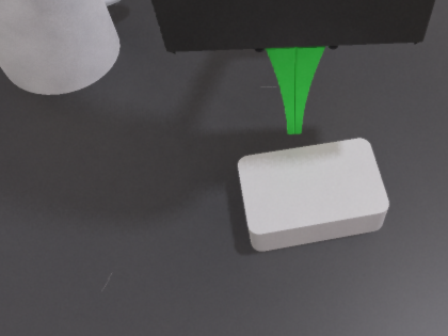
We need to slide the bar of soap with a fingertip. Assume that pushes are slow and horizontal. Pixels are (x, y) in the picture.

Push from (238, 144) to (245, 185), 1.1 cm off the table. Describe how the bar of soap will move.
It slides, and turns counterclockwise by about 15° (seen from above).
